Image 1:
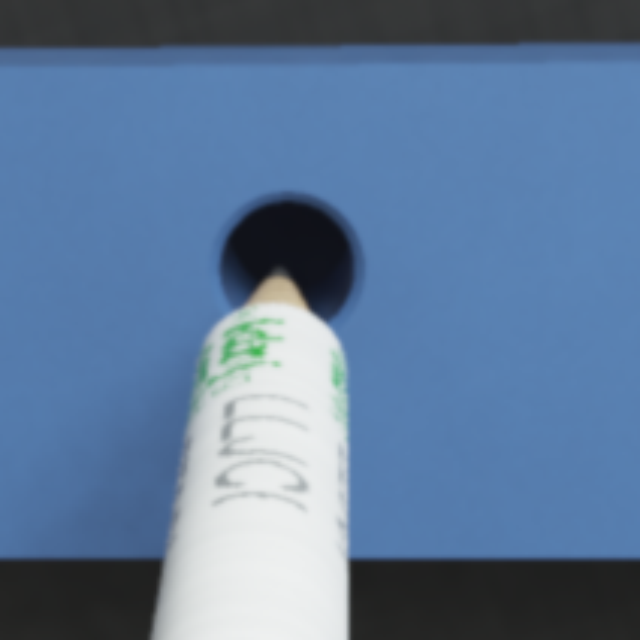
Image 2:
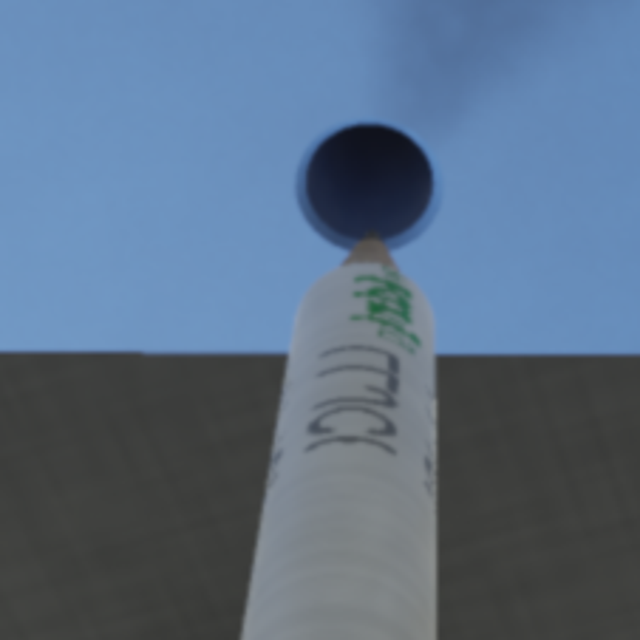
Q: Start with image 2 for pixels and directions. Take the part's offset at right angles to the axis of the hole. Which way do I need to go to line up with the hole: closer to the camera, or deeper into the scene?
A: Closer to the camera.

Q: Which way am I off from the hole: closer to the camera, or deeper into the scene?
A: Deeper into the scene.

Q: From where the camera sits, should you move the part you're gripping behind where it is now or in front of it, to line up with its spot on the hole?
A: In front

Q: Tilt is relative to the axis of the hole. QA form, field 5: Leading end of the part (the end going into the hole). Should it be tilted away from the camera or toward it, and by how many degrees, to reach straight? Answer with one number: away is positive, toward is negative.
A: -9°

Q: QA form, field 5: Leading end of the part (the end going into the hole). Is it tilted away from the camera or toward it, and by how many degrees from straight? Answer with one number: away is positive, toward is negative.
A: 9°
